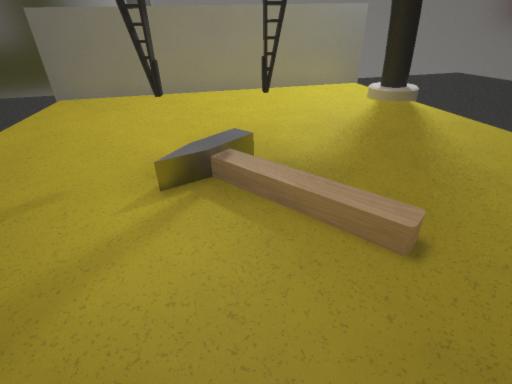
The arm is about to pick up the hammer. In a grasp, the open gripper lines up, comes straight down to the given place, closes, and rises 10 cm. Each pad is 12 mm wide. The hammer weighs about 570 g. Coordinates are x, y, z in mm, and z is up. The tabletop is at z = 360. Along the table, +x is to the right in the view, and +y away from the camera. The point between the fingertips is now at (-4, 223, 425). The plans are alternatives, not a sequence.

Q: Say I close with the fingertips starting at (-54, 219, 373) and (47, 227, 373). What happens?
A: It slips out as the fingers close.

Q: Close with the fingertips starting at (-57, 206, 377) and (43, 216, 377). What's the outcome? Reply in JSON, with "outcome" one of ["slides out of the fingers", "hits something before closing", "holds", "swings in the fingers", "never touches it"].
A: {"outcome": "swings in the fingers"}
